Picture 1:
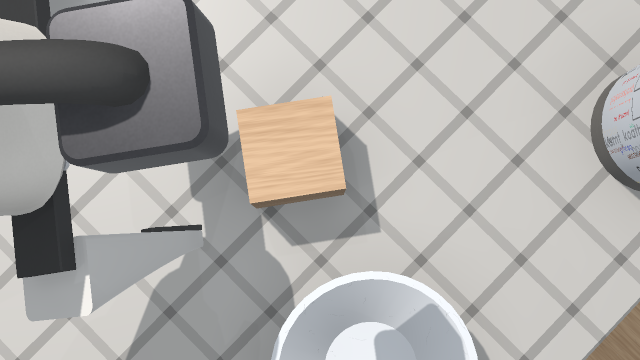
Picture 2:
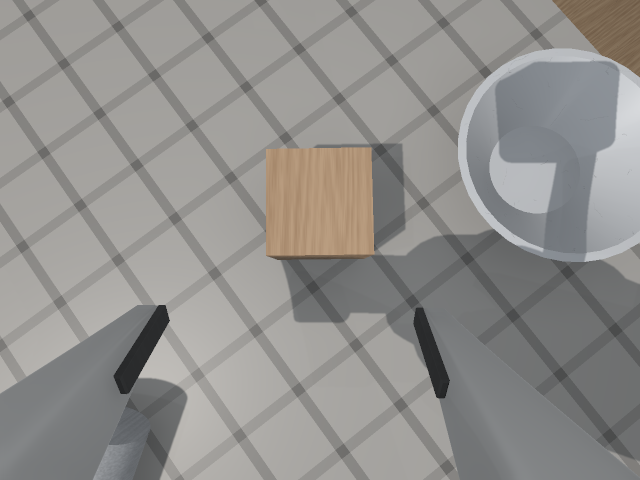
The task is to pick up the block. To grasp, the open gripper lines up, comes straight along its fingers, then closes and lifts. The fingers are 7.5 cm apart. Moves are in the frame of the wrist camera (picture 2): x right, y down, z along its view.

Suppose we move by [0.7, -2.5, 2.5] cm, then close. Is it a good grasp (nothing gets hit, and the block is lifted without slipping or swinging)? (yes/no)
no
